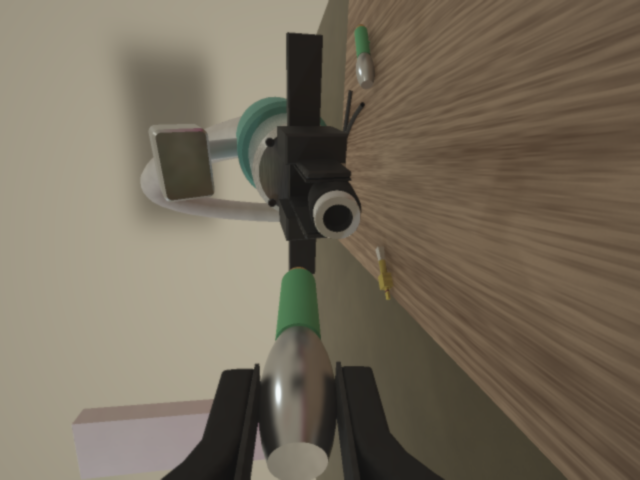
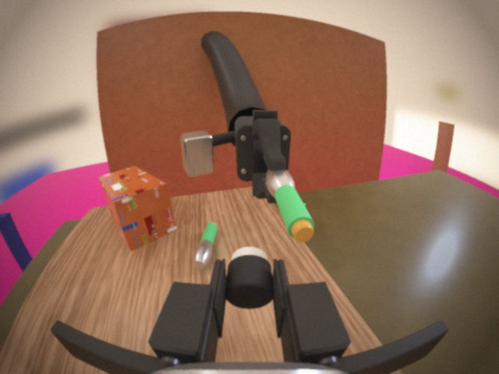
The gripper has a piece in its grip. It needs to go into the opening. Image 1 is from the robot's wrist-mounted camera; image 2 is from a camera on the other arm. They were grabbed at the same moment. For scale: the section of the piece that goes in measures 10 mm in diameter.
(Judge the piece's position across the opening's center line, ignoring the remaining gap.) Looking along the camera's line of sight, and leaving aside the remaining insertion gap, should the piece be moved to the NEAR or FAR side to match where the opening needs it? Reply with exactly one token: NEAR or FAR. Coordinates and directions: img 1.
NEAR
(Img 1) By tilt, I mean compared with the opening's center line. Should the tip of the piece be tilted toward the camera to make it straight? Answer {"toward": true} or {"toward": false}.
{"toward": true}
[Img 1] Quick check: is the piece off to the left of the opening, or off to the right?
It's off to the left.
